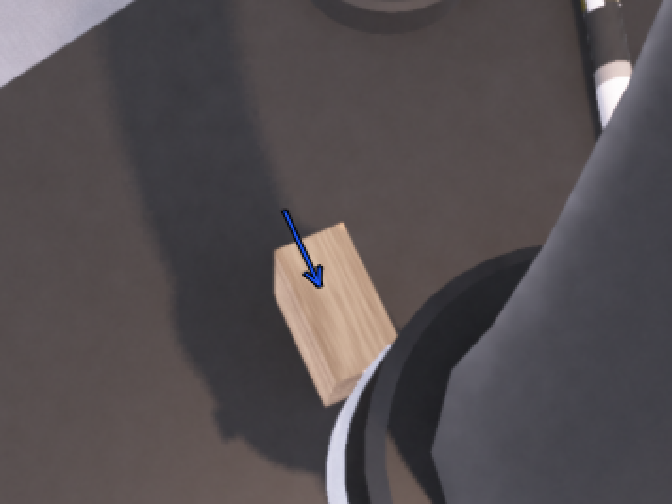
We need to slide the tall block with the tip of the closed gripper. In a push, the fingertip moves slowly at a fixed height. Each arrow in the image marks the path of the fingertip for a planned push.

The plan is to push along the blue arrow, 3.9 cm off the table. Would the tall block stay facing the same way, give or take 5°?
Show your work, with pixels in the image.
The push goes from (284, 211) to (319, 284).
In the image, it goes mostly down.
The center of mass is at (333, 321). Projected to the push's height, it's at (334, 316).
The push's line passes through the center of mass.
Pushing down, through the center of mass, slides it with almost no turn.
Answer: Yes
